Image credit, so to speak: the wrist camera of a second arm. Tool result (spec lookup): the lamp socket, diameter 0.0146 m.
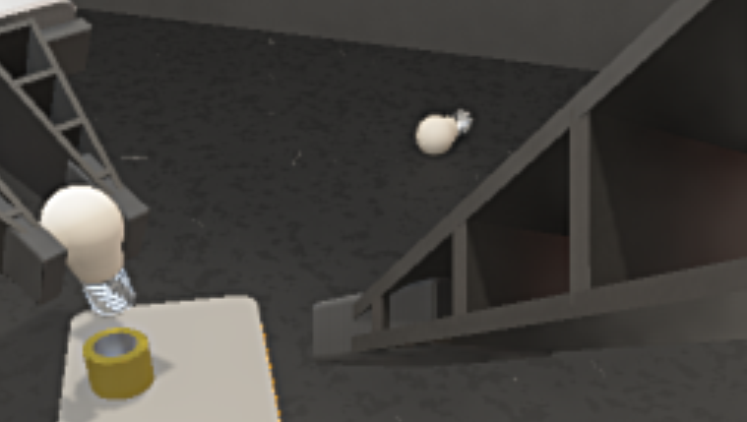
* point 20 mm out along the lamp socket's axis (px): (104, 291)
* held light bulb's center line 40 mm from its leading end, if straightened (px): (91, 185)
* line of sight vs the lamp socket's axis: 58 degrees
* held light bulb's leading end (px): (114, 304)
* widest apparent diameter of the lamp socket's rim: 45 px
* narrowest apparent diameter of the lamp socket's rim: 23 px
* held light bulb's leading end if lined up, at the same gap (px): (106, 300)
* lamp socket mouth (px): (115, 344)
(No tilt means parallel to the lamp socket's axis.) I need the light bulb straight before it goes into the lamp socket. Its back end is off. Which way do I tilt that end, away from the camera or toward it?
Away from the camera.
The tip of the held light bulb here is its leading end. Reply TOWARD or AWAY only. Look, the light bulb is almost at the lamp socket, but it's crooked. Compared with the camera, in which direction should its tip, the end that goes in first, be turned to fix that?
TOWARD
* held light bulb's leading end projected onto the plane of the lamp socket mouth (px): (123, 347)
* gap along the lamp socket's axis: 17 mm
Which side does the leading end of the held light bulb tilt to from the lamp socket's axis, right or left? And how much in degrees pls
right, 9 degrees
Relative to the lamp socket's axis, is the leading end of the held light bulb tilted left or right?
right
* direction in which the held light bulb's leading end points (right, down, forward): [0.14, 0.68, 0.72]
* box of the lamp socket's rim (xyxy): [92, 332, 137, 356]
